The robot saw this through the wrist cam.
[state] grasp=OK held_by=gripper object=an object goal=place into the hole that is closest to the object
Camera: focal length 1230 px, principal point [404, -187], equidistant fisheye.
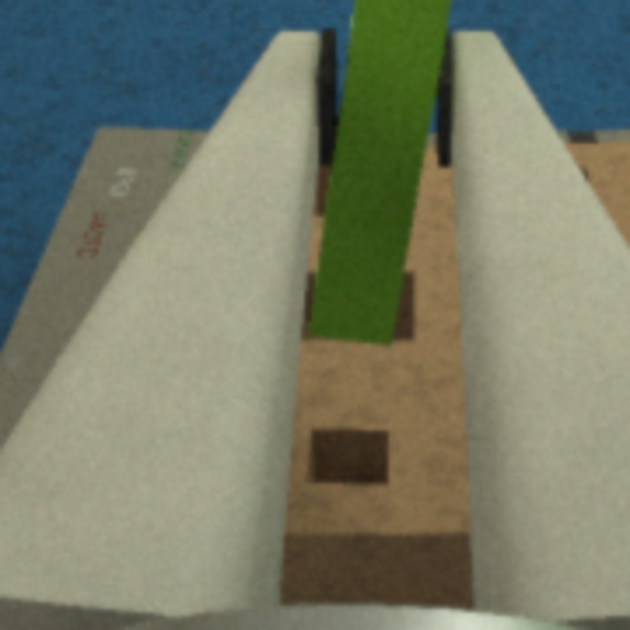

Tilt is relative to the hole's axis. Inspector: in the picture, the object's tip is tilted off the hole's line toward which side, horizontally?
Left
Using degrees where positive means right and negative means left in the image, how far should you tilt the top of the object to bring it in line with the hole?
-8°
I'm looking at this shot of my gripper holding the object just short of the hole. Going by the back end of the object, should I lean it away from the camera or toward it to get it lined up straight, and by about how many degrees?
Toward the camera, 2°
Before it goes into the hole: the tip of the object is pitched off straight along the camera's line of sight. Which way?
Toward the lens
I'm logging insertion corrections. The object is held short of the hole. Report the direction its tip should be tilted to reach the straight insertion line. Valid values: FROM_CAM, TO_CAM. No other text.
FROM_CAM
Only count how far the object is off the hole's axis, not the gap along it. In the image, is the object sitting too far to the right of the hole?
Yes
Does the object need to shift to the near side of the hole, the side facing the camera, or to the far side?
near
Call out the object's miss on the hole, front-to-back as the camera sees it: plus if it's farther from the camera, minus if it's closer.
+7 mm
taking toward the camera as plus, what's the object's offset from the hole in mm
-7 mm
